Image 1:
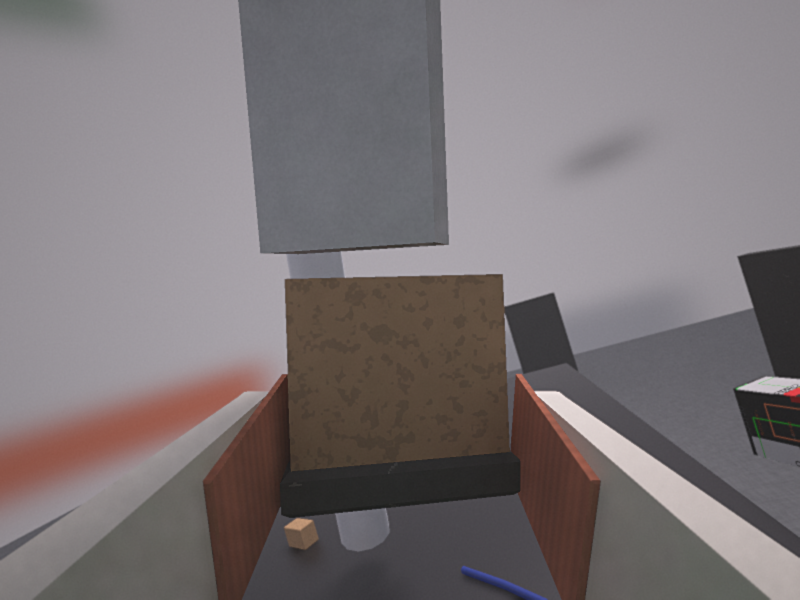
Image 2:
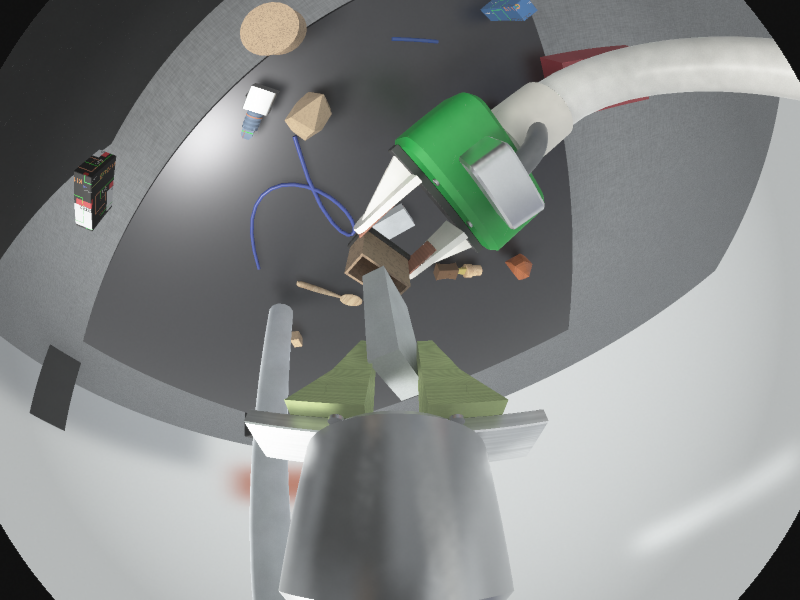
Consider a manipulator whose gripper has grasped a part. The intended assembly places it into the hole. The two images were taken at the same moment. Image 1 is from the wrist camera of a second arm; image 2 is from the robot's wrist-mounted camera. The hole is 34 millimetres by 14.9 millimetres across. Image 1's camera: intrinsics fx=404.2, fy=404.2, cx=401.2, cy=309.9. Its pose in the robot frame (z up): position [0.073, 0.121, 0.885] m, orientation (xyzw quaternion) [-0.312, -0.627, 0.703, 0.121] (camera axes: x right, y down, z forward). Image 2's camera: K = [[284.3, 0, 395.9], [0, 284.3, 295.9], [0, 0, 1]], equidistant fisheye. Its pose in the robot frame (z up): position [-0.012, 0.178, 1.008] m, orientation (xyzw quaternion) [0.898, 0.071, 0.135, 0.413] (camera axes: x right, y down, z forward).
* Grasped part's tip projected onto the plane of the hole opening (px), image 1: x=358, y=281
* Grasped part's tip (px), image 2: x=385, y=291
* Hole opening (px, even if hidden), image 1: x=391, y=280
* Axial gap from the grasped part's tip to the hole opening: 6.1 mm
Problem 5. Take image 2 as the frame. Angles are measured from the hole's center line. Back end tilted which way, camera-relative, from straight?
Toward the camera.
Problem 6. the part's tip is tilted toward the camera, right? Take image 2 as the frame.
no
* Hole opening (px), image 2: x=377, y=279
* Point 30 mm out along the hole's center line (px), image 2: x=376, y=313
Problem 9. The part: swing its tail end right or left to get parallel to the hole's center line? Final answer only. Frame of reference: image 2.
Left
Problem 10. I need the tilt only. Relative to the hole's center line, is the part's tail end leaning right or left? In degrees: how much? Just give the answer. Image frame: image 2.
Right, 5.5°
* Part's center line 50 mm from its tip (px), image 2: x=396, y=353
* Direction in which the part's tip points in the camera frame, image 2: [-0.12, -0.57, 0.81]
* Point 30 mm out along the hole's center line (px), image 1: x=386, y=123
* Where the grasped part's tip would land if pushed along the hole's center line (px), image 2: x=385, y=285
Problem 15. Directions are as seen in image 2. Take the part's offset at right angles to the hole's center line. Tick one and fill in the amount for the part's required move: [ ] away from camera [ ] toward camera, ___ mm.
Toward camera, 4.0 mm
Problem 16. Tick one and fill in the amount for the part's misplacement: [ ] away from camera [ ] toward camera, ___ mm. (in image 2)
Away from camera, 4.0 mm
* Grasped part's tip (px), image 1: x=356, y=249
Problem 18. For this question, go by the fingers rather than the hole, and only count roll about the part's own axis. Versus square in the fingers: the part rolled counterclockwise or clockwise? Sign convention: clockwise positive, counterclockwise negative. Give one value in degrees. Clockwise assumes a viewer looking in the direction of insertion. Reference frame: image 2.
-24.9
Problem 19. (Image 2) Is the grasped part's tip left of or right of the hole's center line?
Right
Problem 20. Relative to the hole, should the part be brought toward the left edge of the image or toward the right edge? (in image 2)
It should be brought toward the left edge.
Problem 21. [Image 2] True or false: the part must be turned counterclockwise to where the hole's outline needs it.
True
